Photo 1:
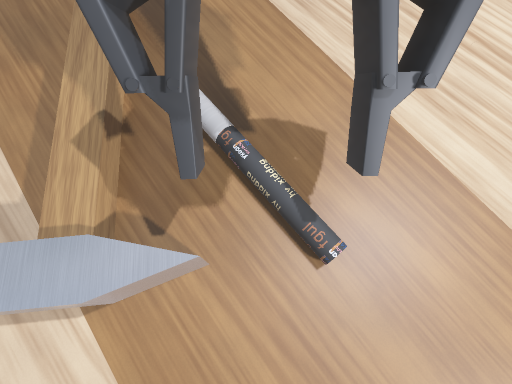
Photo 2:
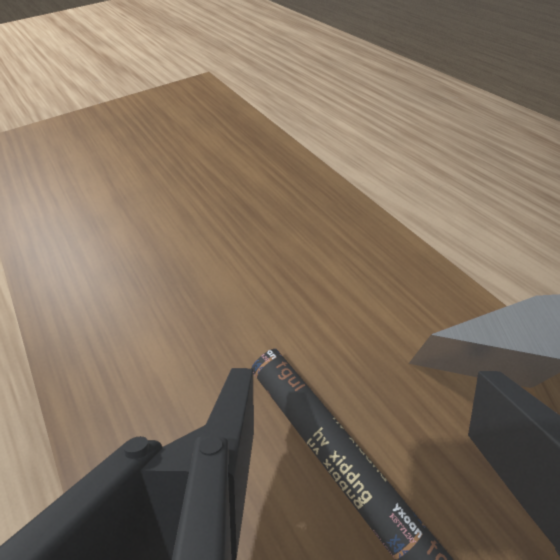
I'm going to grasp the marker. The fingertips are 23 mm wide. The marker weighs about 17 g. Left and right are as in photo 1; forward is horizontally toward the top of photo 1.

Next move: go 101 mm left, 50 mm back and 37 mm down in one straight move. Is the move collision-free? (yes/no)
no
